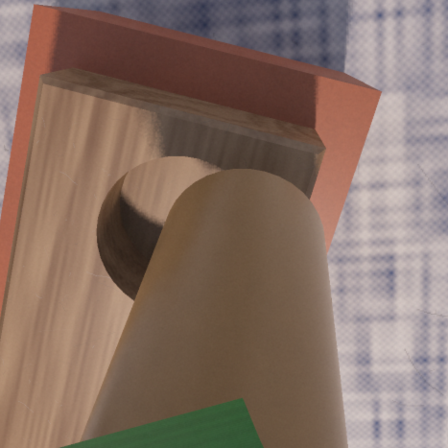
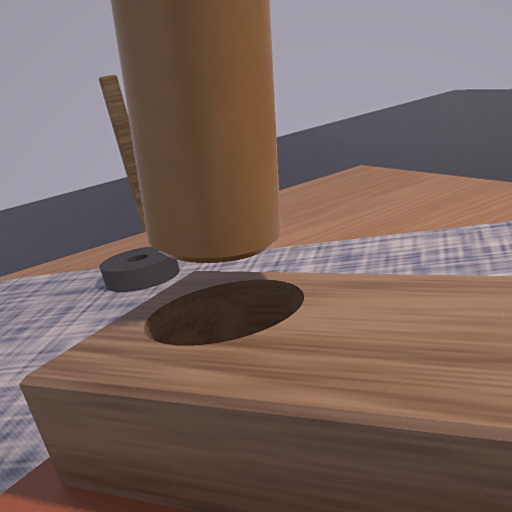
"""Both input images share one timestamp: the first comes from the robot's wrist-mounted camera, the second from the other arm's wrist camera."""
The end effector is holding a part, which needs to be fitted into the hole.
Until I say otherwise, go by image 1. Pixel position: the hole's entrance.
[178, 239]
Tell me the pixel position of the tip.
[243, 238]
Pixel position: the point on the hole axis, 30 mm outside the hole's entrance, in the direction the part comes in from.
[153, 306]
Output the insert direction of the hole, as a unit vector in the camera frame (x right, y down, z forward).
[0.12, -0.29, 0.95]
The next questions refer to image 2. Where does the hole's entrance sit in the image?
[224, 309]
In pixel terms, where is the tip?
[216, 241]
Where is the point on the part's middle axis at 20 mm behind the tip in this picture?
[205, 138]
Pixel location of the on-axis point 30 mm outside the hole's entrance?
[184, 149]
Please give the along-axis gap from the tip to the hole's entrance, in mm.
10.0 mm
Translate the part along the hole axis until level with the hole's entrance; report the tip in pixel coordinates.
[227, 287]
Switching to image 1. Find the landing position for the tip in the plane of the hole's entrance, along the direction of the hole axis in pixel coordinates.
[244, 221]
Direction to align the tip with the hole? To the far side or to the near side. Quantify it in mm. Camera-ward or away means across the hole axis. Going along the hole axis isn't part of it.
far side, 6.1 mm
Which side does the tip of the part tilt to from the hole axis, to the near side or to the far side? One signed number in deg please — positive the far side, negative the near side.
-10
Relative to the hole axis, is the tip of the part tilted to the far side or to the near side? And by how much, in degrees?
near side, 10 degrees
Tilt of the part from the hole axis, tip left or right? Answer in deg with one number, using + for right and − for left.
0
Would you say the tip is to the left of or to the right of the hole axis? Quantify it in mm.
right, 11.0 mm
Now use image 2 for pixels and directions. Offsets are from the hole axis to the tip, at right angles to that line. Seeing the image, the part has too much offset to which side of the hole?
The right
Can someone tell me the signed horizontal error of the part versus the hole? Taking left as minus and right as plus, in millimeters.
+1.5 mm
